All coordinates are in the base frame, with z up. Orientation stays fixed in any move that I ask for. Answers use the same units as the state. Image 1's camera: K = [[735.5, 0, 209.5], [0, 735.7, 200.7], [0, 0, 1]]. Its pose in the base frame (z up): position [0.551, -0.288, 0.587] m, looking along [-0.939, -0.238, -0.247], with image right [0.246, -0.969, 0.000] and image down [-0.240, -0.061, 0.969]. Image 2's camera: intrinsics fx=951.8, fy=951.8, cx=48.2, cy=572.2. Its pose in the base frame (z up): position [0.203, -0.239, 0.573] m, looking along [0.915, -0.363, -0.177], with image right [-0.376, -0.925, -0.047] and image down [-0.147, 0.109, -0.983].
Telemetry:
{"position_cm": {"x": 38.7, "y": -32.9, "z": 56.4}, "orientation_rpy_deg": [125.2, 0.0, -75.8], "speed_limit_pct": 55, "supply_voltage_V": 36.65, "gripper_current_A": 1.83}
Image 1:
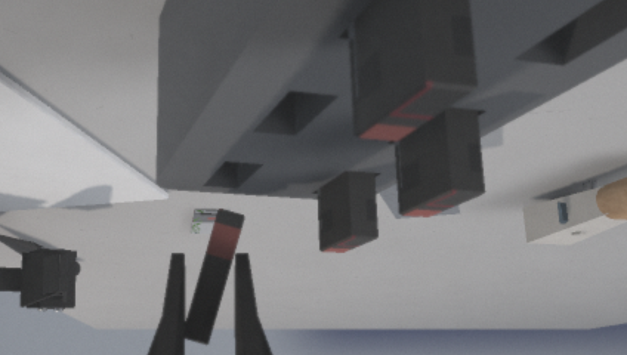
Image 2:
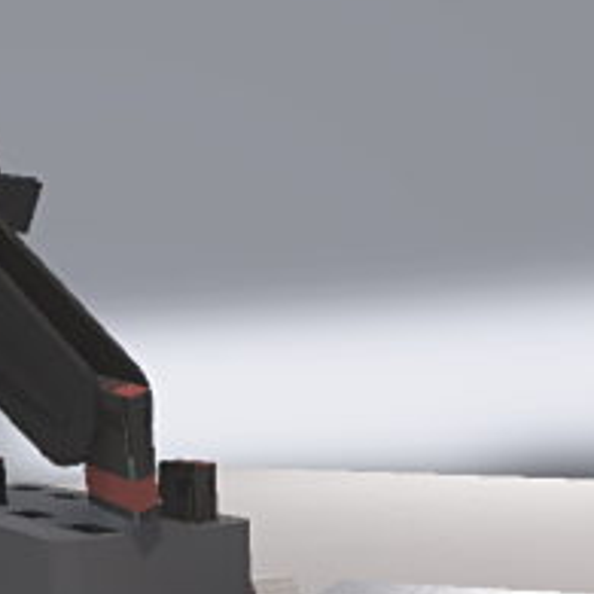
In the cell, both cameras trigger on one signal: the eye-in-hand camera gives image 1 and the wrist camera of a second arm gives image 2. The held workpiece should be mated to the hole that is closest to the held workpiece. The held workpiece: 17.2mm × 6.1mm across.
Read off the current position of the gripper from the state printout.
{"x": 38.7, "y": -32.9, "z": 56.4}
